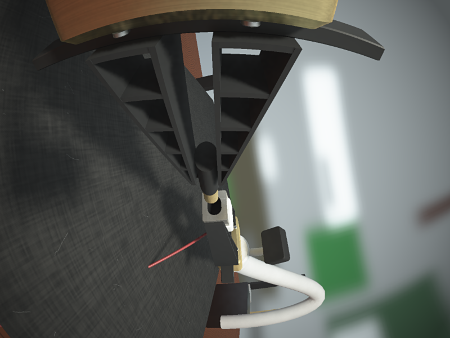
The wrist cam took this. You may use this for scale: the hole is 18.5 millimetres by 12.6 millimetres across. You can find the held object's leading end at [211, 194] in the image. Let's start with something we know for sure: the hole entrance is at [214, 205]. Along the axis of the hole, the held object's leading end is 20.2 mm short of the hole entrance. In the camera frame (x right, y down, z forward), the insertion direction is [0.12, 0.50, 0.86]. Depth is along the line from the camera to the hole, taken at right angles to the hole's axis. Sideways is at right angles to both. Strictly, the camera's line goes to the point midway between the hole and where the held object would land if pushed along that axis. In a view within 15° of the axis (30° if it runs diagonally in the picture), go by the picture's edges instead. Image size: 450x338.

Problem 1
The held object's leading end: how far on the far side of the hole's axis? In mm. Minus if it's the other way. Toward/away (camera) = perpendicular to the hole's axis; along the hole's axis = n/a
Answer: 2.7
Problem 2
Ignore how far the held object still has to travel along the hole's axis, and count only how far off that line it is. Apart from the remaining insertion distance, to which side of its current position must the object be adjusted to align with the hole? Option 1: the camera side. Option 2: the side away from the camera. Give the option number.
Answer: 1
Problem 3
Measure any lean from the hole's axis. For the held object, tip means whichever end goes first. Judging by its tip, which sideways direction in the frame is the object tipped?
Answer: Left
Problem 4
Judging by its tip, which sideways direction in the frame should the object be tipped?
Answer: Right
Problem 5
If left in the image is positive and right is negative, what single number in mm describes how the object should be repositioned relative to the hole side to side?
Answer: +1.9 mm
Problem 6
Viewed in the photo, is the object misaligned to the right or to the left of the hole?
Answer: Right
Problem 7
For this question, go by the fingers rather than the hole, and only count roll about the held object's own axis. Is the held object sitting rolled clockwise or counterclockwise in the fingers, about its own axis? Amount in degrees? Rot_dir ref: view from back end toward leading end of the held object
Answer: Counterclockwise, 4 degrees
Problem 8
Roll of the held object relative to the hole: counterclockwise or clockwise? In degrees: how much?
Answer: Counterclockwise, 1 degree
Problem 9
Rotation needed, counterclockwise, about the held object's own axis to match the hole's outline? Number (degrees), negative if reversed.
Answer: -1
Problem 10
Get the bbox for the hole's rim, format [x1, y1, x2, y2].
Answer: [207, 196, 221, 214]
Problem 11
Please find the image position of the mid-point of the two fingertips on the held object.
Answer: [207, 173]
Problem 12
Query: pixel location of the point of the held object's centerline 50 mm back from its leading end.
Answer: [206, 162]
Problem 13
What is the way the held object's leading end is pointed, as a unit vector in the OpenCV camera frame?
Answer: [-0.01, 0.51, 0.86]
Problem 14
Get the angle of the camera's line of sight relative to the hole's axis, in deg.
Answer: 22 degrees
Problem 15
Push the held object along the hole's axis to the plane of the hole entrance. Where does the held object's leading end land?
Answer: [214, 202]
